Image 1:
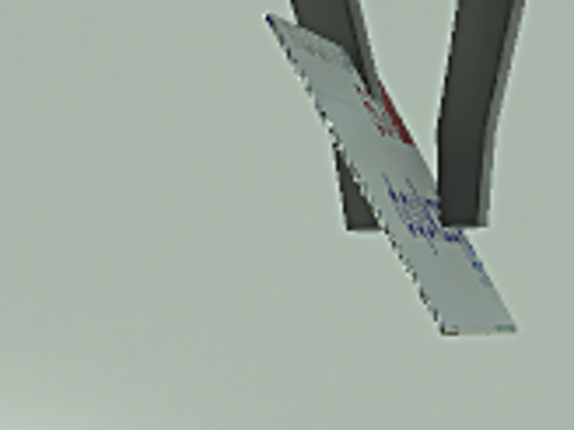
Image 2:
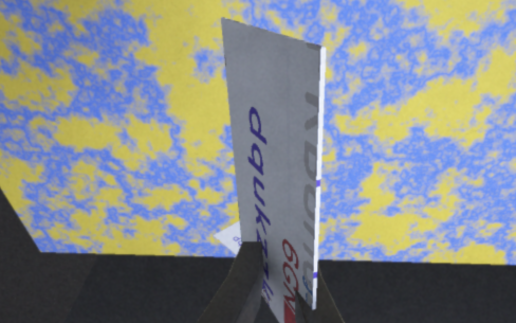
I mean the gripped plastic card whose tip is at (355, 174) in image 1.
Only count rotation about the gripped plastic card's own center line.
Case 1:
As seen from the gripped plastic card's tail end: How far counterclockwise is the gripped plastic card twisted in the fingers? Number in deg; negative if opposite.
-28

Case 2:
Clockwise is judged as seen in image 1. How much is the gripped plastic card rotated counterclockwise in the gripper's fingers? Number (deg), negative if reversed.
28

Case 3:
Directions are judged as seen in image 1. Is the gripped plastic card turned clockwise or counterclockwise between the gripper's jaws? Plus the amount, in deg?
counterclockwise, 28°

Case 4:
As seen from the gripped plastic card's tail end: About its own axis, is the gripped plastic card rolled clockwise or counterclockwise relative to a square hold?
clockwise
